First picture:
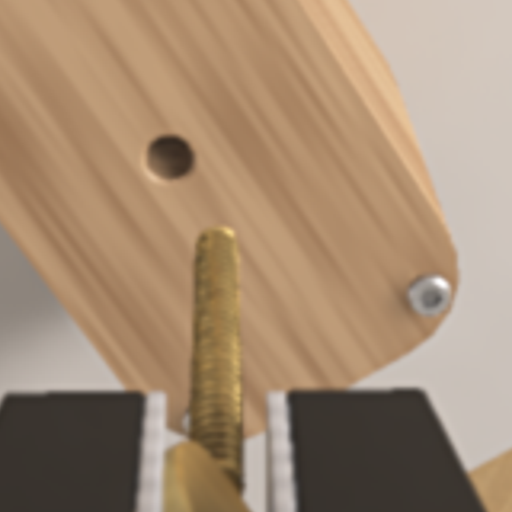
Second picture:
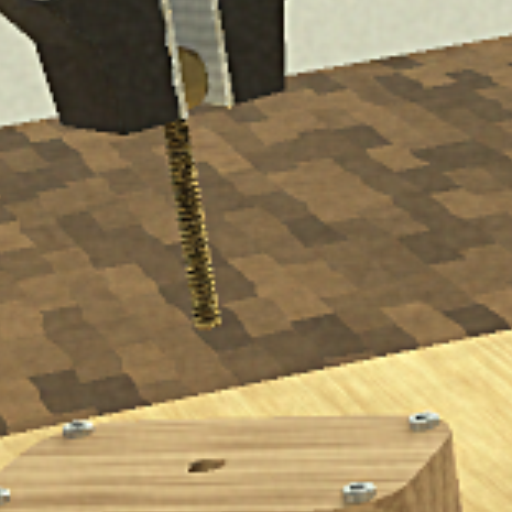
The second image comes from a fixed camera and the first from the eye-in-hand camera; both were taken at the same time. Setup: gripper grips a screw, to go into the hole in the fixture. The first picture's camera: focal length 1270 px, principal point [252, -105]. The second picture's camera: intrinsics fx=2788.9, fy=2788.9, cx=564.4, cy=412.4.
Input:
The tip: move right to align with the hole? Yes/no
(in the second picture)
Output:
no
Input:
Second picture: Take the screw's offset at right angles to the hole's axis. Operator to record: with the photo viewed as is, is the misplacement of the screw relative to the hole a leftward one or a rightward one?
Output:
Rightward
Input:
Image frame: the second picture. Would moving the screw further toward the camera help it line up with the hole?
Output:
Yes
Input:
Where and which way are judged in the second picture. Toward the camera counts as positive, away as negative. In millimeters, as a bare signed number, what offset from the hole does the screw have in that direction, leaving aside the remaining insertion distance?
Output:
-3.7
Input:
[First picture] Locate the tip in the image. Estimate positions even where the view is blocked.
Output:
[216, 244]
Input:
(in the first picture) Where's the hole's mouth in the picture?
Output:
[169, 159]
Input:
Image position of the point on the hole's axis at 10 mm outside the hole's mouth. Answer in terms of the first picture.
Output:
[165, 205]
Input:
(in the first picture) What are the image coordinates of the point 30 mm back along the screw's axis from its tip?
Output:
[216, 470]
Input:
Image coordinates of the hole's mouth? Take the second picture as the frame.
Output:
[205, 465]
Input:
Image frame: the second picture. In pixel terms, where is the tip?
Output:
[207, 325]
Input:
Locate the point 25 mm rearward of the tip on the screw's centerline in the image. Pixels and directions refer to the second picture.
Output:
[180, 156]
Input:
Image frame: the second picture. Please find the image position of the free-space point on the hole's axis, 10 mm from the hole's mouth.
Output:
[194, 400]
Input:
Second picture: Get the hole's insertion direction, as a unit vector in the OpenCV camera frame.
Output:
[0.12, 0.94, 0.31]
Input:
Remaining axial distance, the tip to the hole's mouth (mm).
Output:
19.7 mm
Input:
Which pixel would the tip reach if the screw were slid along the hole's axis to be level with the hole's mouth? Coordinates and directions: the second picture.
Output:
[228, 453]
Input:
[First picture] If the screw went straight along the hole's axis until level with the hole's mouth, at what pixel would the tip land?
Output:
[216, 149]
